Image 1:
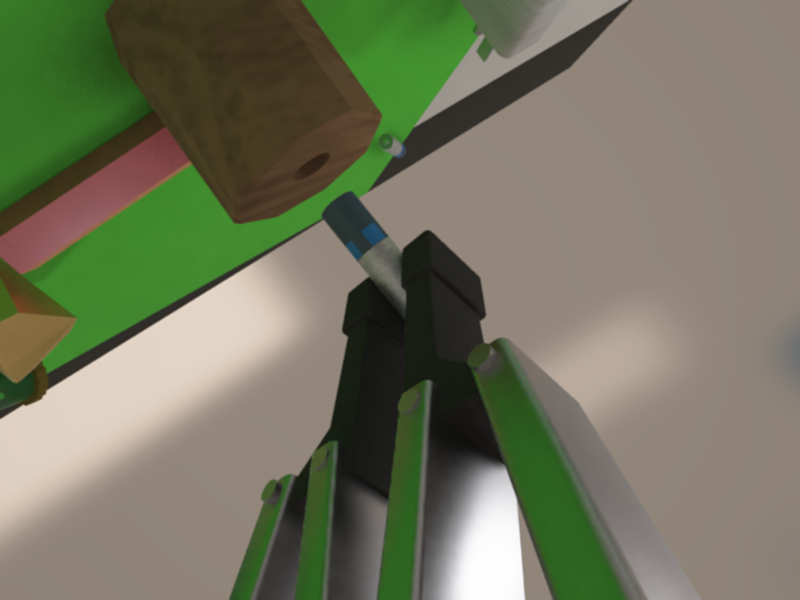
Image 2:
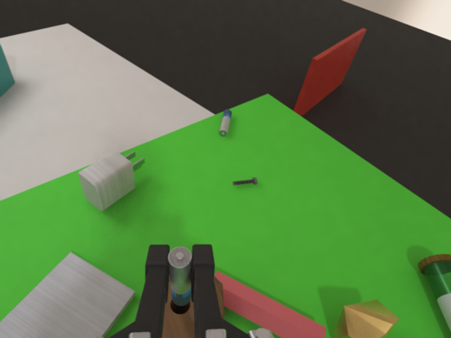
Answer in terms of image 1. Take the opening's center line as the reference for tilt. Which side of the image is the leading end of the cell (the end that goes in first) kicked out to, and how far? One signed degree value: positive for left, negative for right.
4°
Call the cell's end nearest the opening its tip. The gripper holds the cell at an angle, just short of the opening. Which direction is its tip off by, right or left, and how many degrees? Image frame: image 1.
Left, 4 degrees
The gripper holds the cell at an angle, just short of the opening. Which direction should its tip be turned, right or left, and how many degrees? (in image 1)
Right, 4 degrees
